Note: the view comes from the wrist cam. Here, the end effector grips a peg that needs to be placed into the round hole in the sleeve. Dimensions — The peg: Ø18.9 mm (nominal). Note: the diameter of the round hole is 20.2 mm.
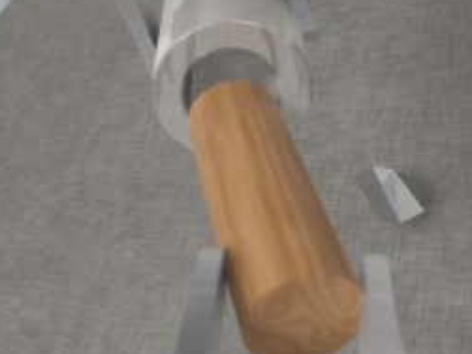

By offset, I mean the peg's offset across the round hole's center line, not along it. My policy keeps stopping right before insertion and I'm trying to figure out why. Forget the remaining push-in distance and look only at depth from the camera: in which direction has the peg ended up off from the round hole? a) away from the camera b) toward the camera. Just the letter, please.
a
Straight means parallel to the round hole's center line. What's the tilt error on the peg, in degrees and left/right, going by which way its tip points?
9° left
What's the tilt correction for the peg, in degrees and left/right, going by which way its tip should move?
9° right
